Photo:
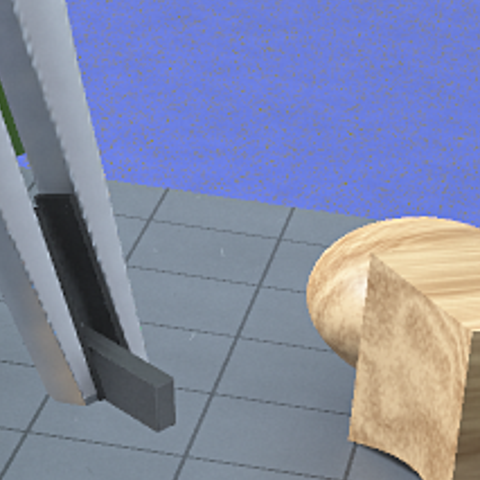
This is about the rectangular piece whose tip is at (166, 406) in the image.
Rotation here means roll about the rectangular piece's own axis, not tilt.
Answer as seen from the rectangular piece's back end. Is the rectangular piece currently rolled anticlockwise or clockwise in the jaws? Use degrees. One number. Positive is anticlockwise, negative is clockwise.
4.5
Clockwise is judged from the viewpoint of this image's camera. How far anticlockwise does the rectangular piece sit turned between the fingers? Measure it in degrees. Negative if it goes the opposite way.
-4.5
